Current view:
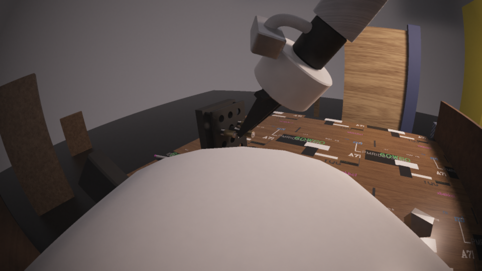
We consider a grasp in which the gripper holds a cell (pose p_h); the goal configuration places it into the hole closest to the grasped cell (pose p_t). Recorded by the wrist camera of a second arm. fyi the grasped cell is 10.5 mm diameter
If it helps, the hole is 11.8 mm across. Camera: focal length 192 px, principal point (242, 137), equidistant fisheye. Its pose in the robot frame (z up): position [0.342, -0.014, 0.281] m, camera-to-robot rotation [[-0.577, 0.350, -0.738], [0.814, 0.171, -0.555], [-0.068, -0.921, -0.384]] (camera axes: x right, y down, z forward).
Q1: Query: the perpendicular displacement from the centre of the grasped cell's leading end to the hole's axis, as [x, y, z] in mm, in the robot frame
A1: [-2.3, 0.0, 1.7]

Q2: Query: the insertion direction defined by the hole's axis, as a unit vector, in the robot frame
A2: [0.00, -1.00, 0.00]

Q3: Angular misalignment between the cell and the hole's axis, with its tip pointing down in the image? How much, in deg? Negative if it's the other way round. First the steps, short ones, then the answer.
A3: Tip at (231, 129)
30 mm back along its center line: (245, 132)
If it were straight, that would be at (246, 132)
The difference has a component of 1.0 px down in the image
At about 0.63 px/mm, that's 1.0 / 0.63 = 1.6 mm
Its back end leans asin(1.6 / 30) = 3° that way, so its tip points up in the image
So: -3
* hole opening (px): (231, 127)
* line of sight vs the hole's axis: 53 degrees
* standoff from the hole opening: 1.4 mm
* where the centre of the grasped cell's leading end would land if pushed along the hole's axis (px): (230, 129)
